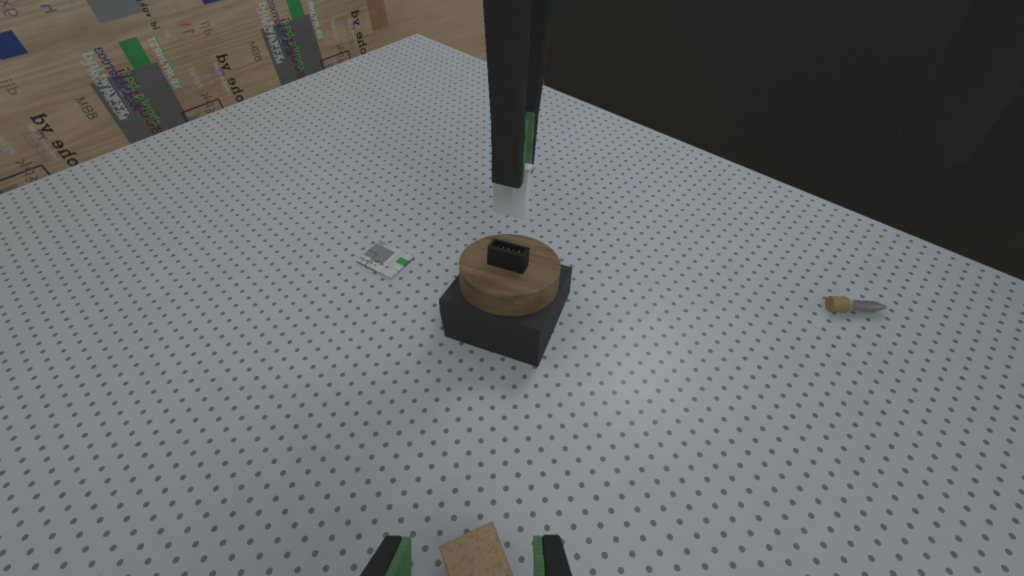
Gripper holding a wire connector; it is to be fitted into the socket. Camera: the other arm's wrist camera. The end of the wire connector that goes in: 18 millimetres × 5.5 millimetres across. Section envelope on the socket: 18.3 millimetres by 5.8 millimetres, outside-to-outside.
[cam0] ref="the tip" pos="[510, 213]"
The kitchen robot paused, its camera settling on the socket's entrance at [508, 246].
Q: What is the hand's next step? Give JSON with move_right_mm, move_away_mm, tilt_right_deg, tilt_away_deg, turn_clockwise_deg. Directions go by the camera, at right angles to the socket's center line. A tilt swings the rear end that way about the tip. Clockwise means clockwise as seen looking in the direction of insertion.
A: {"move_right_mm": 0.0, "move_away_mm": 0.0, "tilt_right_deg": 0, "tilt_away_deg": 0, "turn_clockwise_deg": 0}
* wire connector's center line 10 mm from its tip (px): [511, 196]
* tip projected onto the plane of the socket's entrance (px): [508, 246]
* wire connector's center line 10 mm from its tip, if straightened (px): [511, 196]
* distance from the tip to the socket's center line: 0.0 mm
